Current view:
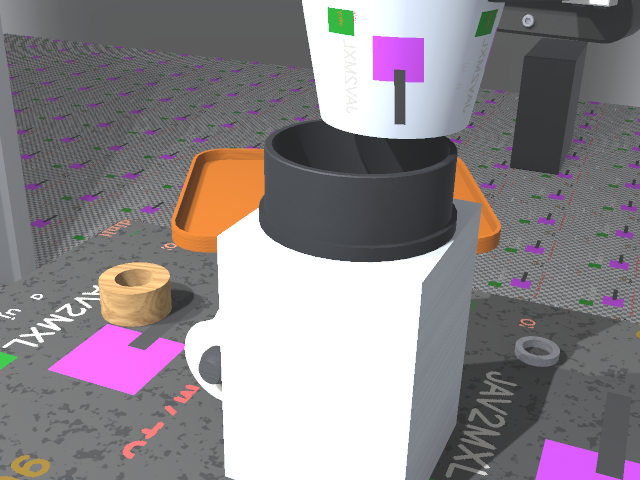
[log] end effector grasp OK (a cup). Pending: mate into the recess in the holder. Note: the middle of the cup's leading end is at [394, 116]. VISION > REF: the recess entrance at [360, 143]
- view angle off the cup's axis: 74.5°
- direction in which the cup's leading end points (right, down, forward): [-0.02, 0.91, 0.42]
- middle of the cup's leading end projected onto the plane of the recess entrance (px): [392, 139]
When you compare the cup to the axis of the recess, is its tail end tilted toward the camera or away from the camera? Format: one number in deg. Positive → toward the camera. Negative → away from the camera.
0.0
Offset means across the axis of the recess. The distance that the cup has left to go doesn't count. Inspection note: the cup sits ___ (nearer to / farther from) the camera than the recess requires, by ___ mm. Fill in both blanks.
Farther from, 7.3 mm
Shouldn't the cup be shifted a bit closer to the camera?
Yes
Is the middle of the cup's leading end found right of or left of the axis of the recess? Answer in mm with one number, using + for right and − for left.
11.0
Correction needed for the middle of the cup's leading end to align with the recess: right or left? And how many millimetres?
11.0 mm left
